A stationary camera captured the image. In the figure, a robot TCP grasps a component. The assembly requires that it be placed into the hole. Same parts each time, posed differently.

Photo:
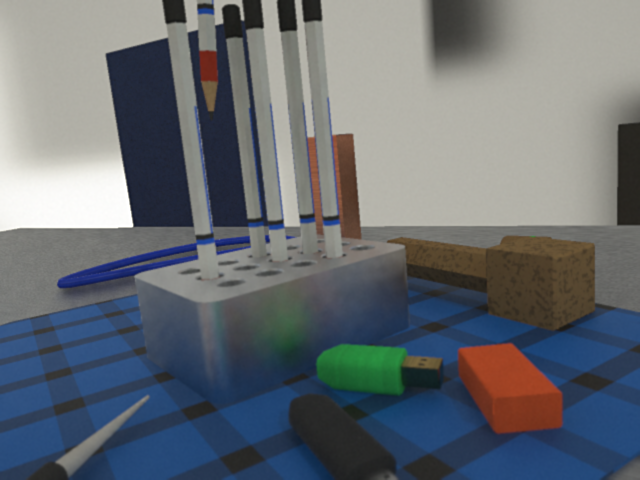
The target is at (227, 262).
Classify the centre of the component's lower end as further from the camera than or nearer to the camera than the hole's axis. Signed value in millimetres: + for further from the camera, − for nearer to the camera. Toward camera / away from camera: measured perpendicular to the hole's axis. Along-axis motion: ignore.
2.6
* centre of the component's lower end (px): (211, 120)

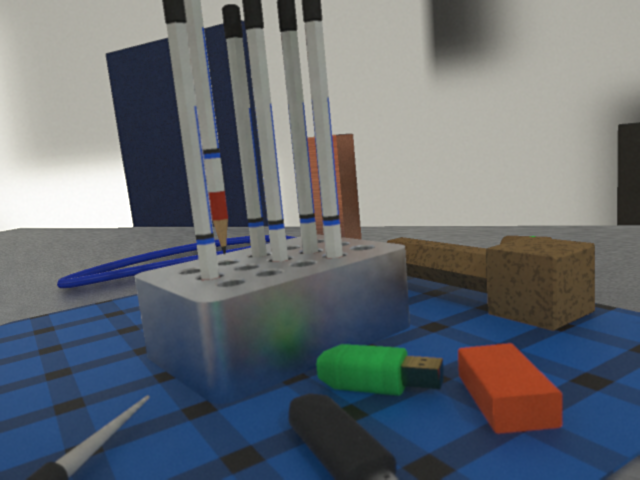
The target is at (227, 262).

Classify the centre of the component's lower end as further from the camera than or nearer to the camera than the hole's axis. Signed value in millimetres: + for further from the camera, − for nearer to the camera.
-1.1
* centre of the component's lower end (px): (224, 254)

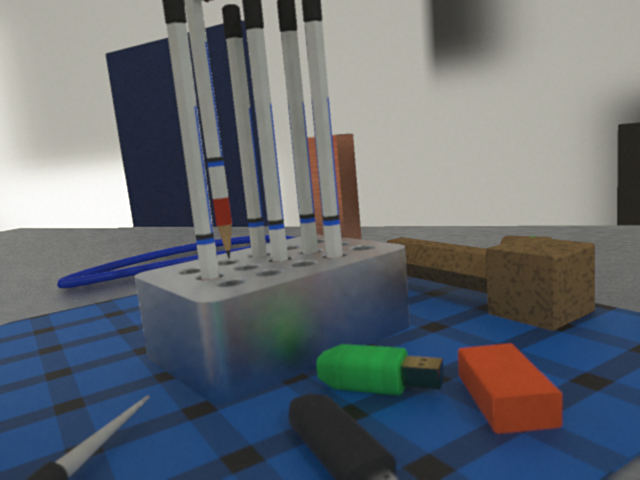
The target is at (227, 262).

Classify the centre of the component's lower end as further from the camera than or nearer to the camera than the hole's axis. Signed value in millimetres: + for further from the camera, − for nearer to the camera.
7.1
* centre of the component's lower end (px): (229, 258)

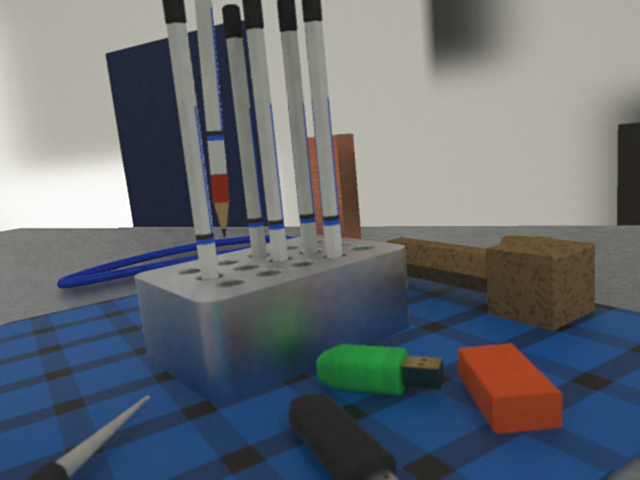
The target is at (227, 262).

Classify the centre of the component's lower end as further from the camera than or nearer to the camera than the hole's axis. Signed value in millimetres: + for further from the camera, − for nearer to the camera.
0.4
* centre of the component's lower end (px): (224, 237)

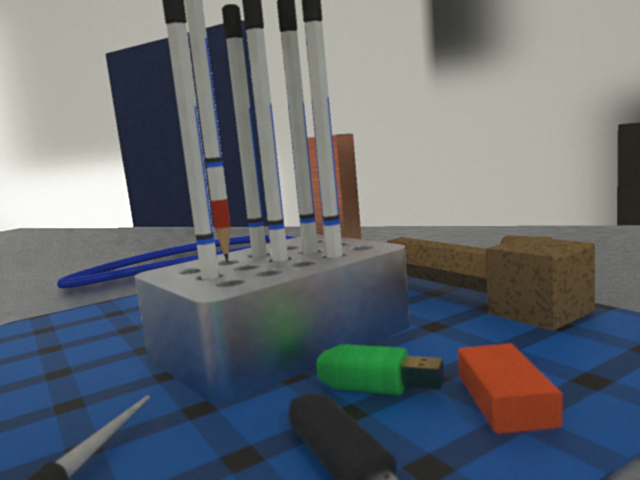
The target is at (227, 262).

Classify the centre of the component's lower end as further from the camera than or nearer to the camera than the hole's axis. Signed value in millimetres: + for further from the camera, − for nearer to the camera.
0.0
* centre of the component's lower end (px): (227, 261)

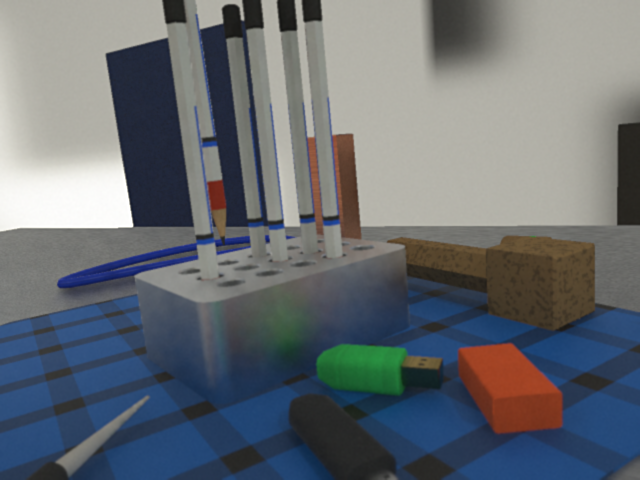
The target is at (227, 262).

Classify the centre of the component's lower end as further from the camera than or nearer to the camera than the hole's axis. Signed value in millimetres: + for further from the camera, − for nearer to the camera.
-3.8
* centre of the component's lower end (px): (223, 244)

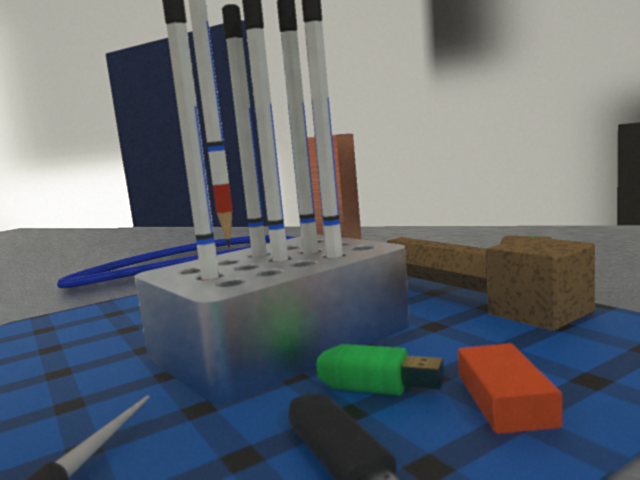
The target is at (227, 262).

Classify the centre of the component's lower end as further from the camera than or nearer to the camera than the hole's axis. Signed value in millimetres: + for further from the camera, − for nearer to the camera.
-0.5
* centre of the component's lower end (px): (229, 247)

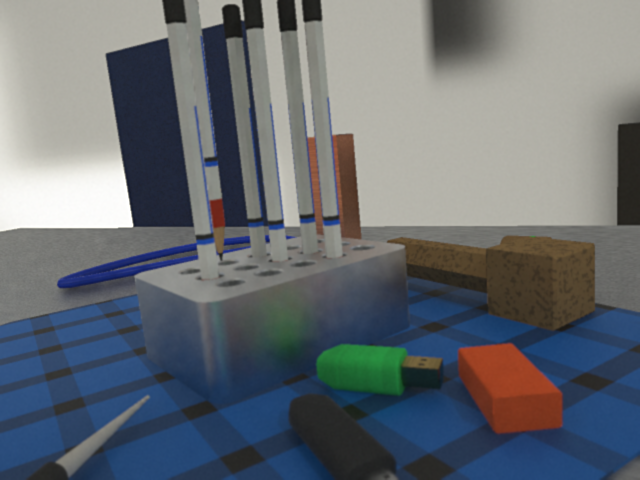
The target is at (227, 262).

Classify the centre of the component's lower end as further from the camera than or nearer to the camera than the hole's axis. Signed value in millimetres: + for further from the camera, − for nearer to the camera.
1.4
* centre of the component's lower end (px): (221, 260)
